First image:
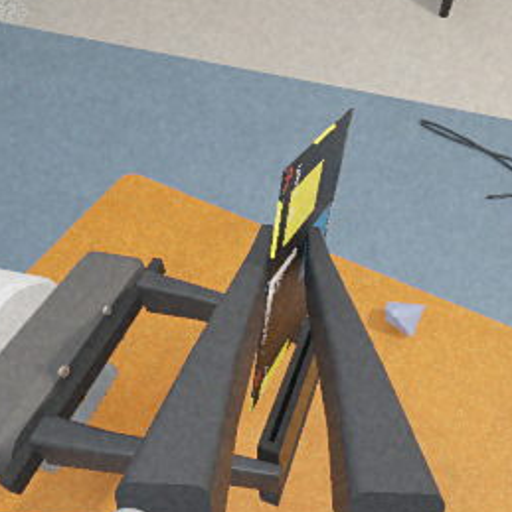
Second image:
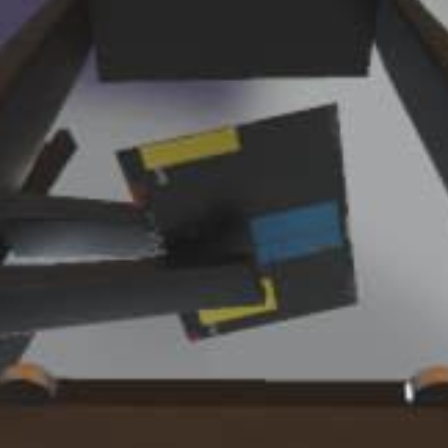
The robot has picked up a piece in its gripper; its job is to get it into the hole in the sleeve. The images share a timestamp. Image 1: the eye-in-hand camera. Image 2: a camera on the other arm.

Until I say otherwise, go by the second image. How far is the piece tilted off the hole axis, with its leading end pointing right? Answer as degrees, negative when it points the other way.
-10

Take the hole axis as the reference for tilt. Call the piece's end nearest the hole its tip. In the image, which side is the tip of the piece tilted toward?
Left

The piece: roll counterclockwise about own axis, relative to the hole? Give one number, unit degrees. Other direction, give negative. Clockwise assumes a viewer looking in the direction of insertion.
-5
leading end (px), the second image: x=226, y=127
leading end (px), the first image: x=282, y=356

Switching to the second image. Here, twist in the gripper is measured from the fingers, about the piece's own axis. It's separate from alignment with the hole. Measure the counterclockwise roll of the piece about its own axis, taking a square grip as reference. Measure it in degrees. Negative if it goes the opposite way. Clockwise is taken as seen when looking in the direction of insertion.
-21
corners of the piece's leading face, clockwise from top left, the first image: x=305, y=314, x=307, y=314, x=253, y=409, x=250, y=408
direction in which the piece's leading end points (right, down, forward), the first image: [-0.14, 0.81, 0.57]
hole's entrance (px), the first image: x=295, y=374

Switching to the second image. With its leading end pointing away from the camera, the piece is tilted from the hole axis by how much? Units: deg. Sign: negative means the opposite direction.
-4

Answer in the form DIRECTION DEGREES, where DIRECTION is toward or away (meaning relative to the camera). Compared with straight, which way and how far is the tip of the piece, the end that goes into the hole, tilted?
toward 4
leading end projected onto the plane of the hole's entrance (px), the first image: x=282, y=375
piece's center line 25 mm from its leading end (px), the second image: x=242, y=195
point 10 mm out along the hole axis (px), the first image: x=296, y=360
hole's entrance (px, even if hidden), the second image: x=234, y=70

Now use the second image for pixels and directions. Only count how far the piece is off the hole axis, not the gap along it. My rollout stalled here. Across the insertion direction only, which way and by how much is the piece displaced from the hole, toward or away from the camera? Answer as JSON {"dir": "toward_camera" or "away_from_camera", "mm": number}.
{"dir": "toward_camera", "mm": 5}

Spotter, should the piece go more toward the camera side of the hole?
No
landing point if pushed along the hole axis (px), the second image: x=226, y=83
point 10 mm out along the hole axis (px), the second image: x=233, y=103
